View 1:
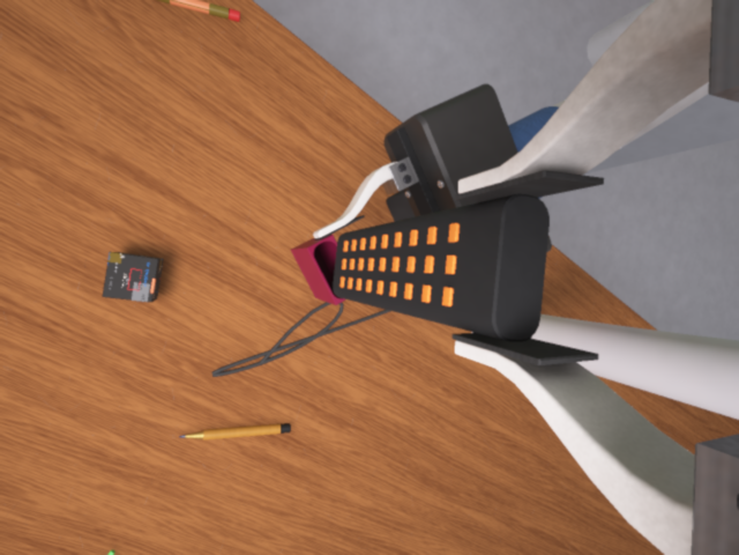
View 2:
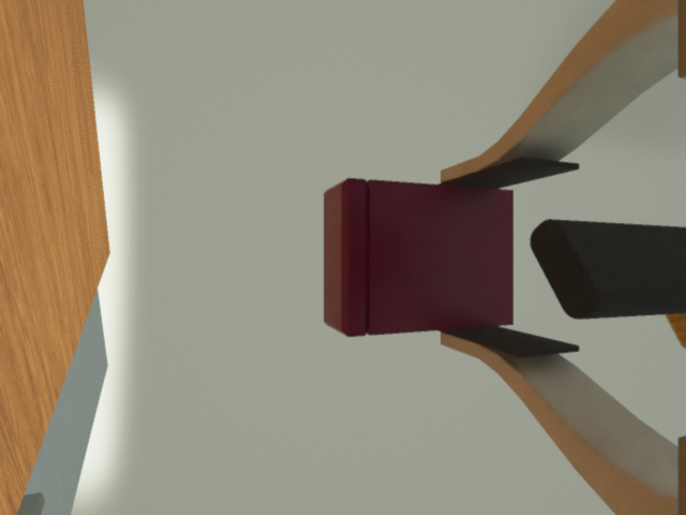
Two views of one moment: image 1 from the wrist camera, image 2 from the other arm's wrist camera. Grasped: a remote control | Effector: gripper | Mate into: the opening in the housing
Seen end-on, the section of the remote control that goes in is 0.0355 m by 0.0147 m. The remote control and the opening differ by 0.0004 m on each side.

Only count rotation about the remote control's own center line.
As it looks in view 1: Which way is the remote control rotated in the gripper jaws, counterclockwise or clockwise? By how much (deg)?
clockwise, 5 deg
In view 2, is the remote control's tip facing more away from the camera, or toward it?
toward
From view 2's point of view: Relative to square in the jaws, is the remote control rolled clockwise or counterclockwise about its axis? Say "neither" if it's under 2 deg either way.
counterclockwise
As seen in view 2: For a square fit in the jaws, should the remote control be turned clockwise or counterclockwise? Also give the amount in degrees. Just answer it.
clockwise, 5 deg
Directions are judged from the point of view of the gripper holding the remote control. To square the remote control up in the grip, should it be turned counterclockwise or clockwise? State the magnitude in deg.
counterclockwise, 5 deg
